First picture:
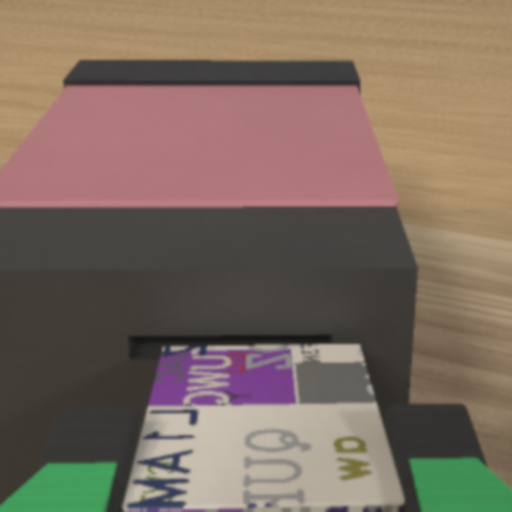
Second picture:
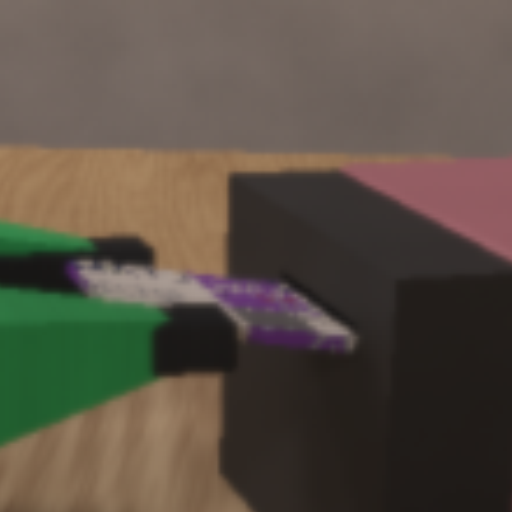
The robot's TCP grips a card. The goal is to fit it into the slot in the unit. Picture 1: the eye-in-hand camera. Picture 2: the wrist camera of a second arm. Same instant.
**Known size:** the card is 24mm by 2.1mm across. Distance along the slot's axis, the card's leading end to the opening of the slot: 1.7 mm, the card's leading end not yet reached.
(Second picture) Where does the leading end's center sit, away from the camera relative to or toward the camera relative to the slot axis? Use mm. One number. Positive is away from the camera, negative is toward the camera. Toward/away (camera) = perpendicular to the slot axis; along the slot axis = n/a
-3.8
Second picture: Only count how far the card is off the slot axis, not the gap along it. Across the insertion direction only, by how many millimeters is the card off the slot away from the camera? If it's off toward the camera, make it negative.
-3.8 mm
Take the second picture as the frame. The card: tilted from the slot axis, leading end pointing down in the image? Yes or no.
Yes
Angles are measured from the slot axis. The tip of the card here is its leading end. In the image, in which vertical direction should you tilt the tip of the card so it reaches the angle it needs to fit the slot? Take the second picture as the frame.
Up
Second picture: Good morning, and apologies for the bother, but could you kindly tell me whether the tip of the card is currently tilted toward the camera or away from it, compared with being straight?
Away
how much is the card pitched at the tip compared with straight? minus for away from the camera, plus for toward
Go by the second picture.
-4°
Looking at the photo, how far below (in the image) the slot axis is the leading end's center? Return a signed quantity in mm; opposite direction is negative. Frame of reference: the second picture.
1.0
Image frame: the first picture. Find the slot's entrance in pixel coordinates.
[230, 347]
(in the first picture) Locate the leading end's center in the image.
[261, 353]
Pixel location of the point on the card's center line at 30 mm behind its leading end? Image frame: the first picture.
[264, 502]
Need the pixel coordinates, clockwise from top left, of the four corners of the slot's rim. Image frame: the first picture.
[127, 336], [332, 334], [331, 357], [129, 359]
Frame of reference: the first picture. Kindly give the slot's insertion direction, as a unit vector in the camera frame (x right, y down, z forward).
[-0.03, -0.33, 0.94]
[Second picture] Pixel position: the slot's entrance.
[317, 308]
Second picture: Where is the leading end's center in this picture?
[317, 316]
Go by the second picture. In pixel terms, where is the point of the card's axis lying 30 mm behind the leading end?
[106, 293]
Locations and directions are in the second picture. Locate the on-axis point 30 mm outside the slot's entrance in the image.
[106, 321]
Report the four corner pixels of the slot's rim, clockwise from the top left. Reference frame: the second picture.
[282, 271], [357, 325], [355, 350], [281, 293]
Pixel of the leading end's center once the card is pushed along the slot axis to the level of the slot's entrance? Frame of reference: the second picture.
[329, 315]
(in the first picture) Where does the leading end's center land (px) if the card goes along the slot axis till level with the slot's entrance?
[261, 345]
